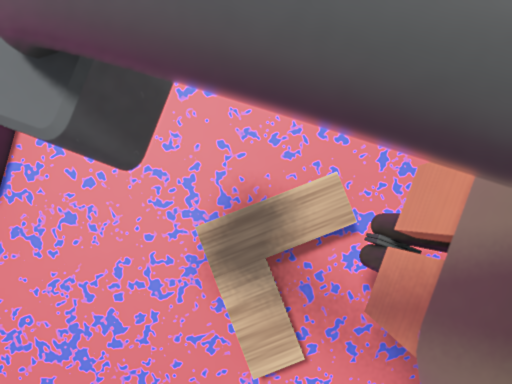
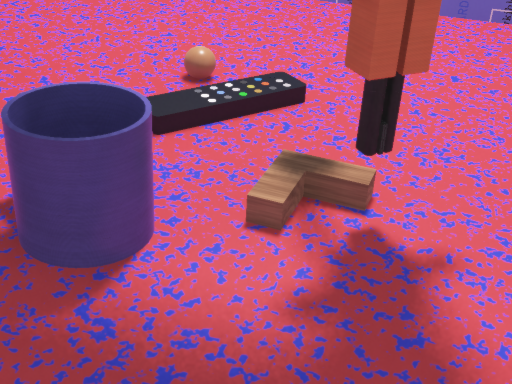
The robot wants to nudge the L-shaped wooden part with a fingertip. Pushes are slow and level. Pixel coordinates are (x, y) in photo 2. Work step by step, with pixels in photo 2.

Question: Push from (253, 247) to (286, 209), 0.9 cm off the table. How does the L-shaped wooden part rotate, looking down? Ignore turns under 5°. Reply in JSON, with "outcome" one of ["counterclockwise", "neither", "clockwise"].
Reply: Center of mass: (304, 185)
The line of the push goes through the center of mass.
That leaves almost no lever to turn it.
Answer: {"outcome": "neither"}
